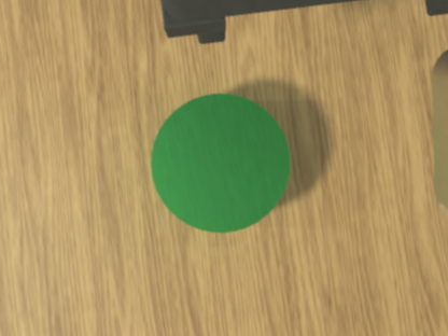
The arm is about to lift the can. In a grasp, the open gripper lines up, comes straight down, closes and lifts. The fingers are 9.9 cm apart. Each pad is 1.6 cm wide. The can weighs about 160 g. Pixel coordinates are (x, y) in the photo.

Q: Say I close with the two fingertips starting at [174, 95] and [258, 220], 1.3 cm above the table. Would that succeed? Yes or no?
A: Yes
